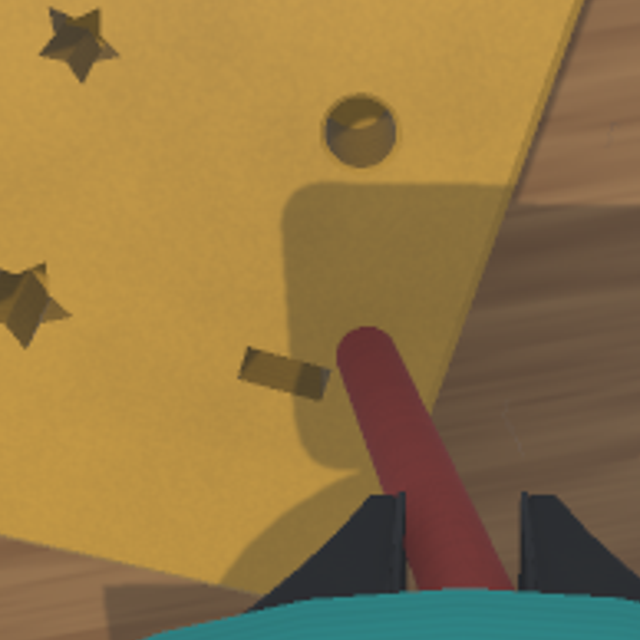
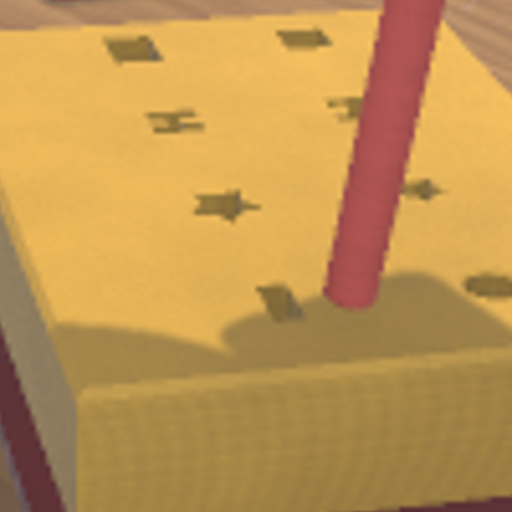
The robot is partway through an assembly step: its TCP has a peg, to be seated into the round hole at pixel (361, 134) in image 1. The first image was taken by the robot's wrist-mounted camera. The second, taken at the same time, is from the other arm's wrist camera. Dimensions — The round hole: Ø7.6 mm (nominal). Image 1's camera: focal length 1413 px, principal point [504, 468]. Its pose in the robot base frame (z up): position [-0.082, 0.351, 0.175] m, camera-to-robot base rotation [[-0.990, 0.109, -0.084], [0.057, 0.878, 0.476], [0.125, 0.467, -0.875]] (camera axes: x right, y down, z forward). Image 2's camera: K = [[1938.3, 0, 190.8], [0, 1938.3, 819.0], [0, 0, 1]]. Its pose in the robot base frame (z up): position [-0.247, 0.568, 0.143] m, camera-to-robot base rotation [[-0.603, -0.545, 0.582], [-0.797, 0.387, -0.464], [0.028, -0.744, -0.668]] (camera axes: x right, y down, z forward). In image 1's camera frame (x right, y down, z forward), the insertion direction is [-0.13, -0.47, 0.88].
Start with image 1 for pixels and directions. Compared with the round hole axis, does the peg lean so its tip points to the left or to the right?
Left

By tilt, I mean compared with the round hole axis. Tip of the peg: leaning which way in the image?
Left

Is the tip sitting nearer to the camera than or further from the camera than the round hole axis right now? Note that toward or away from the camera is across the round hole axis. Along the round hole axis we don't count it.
Further

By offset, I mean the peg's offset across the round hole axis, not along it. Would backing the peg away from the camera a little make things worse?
Yes

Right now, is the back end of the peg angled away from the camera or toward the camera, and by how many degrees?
Toward the camera, 3.4 degrees

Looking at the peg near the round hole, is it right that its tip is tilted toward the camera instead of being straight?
No
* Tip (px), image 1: [365, 354]
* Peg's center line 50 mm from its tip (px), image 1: [452, 558]
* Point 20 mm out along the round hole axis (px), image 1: [368, 189]
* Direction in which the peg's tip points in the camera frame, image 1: [-0.23, -0.40, 0.89]
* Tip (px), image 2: [349, 297]
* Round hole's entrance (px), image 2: [492, 283]
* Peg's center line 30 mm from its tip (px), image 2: [400, 65]
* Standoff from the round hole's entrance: 4 mm
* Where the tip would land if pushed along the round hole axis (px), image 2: [346, 325]
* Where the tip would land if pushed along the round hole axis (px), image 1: [364, 341]

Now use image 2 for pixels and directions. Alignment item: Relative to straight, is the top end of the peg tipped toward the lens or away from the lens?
The top end is tipped 1.8° toward the lens.

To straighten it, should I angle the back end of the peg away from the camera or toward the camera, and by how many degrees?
Away from the camera, 1.8 degrees
